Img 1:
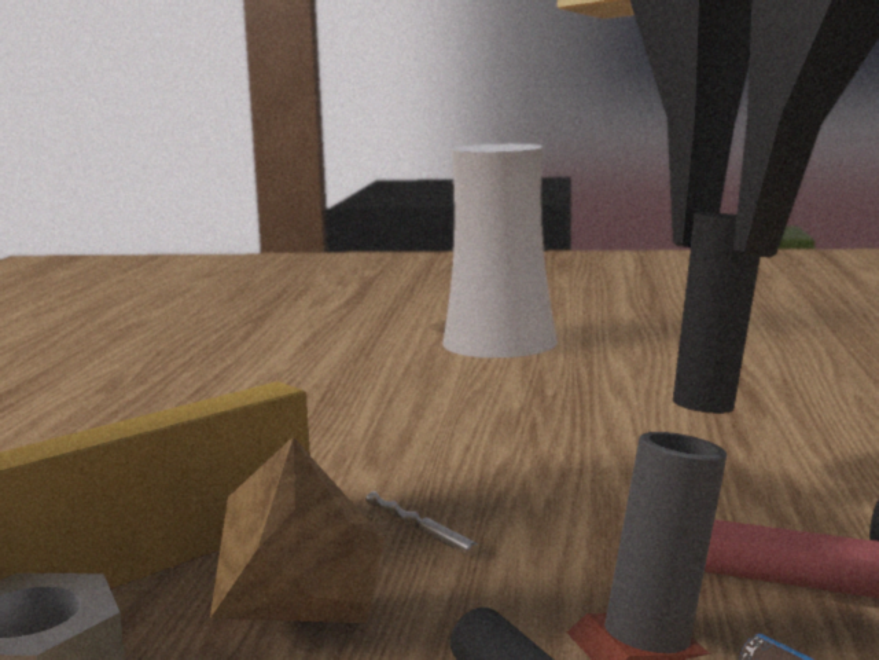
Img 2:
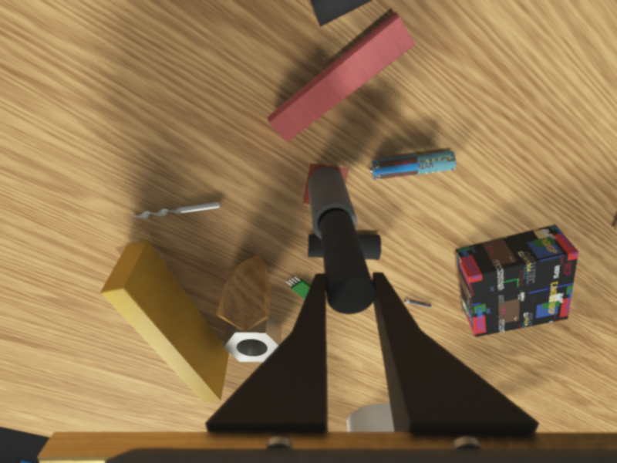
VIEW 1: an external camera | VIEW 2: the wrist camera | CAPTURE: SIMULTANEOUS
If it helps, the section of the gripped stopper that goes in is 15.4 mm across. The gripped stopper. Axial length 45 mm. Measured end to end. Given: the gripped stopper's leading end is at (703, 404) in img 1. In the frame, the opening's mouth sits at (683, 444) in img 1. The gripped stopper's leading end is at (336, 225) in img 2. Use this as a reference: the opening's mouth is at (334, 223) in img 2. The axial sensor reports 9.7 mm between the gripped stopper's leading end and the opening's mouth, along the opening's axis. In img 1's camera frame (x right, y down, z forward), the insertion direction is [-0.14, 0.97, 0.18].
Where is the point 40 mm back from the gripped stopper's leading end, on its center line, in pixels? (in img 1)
(727, 238)
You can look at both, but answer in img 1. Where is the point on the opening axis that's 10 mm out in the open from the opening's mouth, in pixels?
(690, 403)
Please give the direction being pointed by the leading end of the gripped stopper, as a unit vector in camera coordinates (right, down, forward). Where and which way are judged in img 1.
[-0.09, 0.97, 0.21]
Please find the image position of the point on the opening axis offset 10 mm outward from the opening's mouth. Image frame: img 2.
(337, 233)
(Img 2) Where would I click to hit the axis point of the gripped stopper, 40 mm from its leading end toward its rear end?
(349, 286)
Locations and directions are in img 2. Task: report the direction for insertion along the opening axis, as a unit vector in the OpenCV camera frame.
[-0.04, -0.48, 0.87]
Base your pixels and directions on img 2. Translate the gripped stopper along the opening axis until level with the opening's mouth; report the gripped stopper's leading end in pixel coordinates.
(334, 215)
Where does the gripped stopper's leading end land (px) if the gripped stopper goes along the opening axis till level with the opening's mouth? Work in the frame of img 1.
(695, 443)
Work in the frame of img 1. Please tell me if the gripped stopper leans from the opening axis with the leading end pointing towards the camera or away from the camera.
Away
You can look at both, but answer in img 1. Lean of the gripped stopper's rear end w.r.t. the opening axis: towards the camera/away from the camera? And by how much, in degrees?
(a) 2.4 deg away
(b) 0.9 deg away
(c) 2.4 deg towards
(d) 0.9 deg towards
c
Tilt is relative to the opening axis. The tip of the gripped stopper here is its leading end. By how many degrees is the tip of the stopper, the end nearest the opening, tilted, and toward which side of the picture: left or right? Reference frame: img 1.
2.4° to the right
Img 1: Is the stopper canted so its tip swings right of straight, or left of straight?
Right
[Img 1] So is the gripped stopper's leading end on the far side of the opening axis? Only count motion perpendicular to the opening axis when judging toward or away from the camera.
Yes
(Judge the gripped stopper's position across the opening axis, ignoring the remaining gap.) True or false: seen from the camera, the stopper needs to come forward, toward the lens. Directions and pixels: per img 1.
True
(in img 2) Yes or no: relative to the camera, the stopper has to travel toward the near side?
No
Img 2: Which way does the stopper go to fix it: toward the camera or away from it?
Away from the camera, 4 mm.
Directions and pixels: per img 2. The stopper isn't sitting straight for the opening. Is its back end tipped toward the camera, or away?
Away
